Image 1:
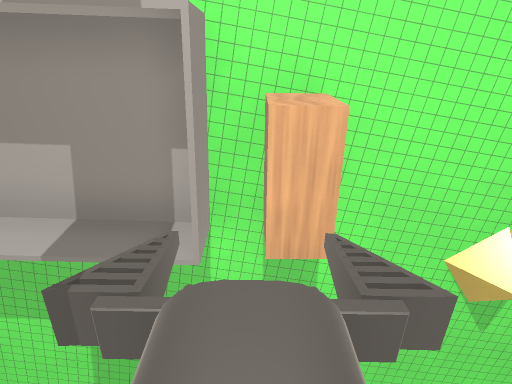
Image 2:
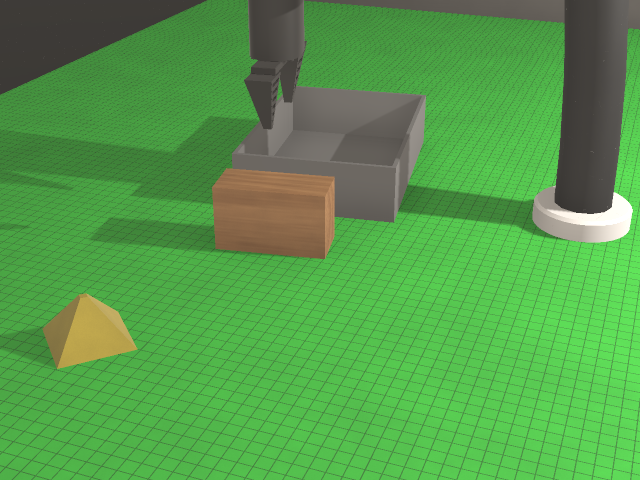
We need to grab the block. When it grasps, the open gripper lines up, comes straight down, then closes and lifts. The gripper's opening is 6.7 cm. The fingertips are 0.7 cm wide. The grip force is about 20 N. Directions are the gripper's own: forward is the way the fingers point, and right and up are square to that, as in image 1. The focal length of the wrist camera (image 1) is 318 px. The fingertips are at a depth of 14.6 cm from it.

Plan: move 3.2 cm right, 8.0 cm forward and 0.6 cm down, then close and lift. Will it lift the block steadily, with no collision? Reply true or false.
true
